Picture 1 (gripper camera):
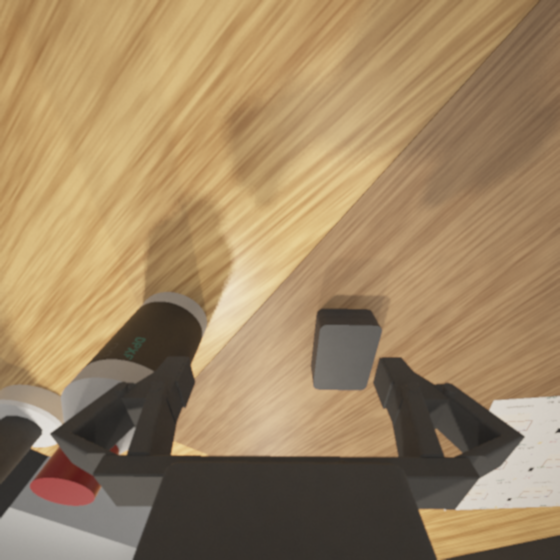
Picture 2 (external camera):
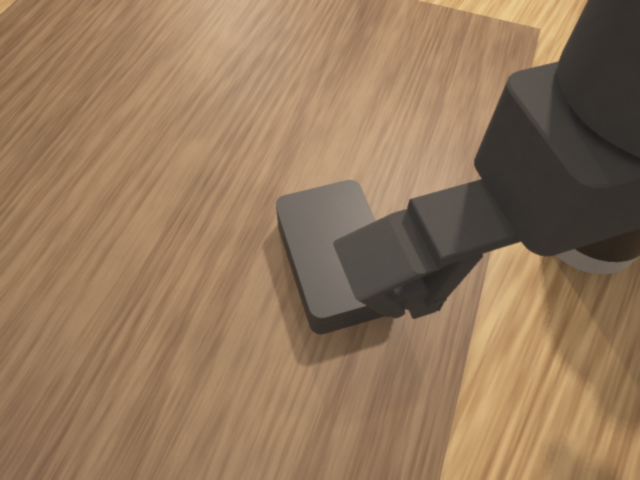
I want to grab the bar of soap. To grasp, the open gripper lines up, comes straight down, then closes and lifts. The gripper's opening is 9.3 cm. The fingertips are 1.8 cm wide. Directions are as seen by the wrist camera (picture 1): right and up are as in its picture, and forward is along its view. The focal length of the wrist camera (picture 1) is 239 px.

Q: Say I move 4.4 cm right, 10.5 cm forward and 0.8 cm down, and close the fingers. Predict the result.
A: It's held firmly, and lifts cleanly.

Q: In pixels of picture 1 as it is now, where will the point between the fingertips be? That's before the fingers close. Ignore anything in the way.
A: [328, 337]

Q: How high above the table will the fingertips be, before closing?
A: 0.6 cm
